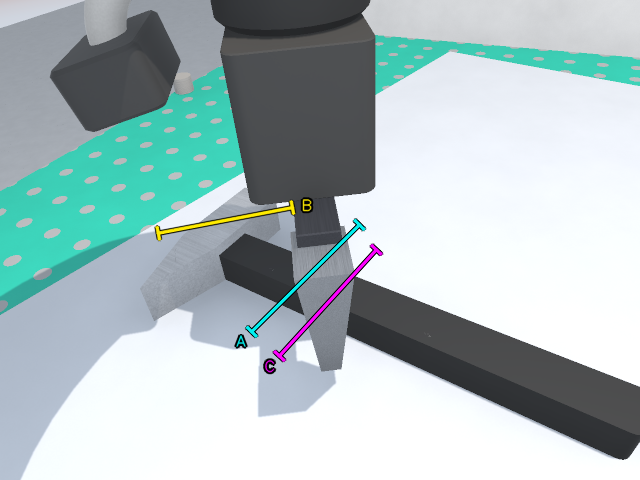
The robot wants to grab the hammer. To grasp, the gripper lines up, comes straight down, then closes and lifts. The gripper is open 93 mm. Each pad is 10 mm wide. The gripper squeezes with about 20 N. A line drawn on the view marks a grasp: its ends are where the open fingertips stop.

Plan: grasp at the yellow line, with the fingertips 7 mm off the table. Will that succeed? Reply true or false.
false

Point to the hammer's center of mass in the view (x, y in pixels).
(240, 250)
